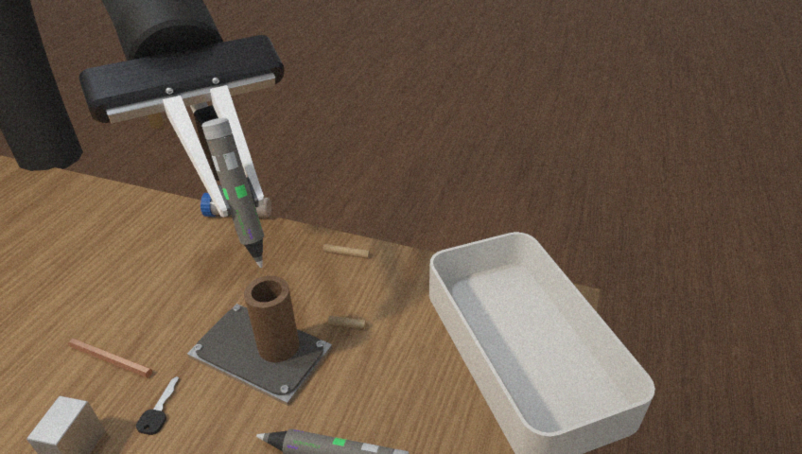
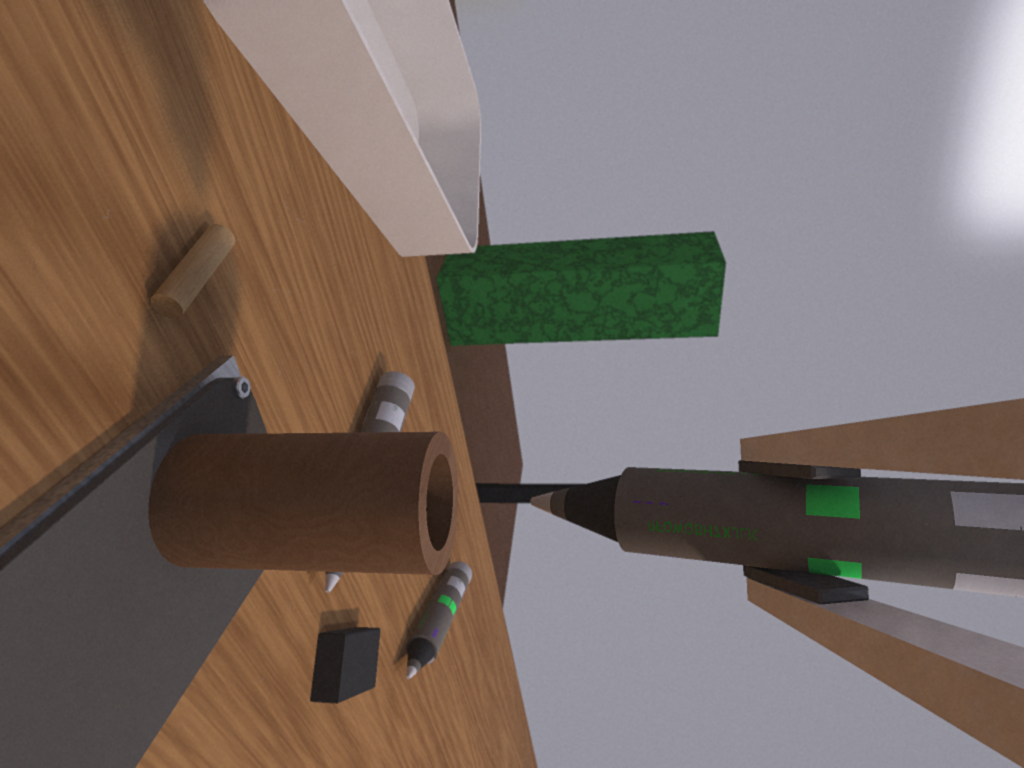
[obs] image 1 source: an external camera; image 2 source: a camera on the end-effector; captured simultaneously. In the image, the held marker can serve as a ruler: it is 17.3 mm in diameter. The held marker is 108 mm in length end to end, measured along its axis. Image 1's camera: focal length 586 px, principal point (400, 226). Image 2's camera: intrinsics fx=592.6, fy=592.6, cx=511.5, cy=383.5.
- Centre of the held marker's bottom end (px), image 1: (261, 267)
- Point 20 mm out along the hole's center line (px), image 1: (262, 271)
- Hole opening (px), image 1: (266, 291)
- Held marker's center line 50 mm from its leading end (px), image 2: (772, 520)
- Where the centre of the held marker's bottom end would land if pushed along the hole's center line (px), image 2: (437, 500)
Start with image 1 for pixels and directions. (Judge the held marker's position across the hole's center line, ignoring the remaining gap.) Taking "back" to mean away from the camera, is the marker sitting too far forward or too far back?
too far back
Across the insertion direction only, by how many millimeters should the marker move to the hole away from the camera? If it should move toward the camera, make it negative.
-2.6 mm
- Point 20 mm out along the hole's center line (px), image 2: (524, 502)
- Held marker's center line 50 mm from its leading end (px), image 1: (240, 203)
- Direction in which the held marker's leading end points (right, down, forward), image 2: [-0.87, 0.03, 0.49]
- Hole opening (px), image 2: (440, 501)
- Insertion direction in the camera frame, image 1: [0.01, 0.77, 0.64]
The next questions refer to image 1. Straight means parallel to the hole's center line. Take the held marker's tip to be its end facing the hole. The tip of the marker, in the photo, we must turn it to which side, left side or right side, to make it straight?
left
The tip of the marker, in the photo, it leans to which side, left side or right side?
right
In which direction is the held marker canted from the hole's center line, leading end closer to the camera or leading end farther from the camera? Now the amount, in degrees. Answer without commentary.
Closer, 20°
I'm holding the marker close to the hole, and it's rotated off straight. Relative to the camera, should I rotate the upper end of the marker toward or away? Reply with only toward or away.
toward
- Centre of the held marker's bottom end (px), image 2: (532, 501)
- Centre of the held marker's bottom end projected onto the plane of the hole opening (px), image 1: (266, 288)
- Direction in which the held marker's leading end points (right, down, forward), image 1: [0.19, 0.91, 0.37]
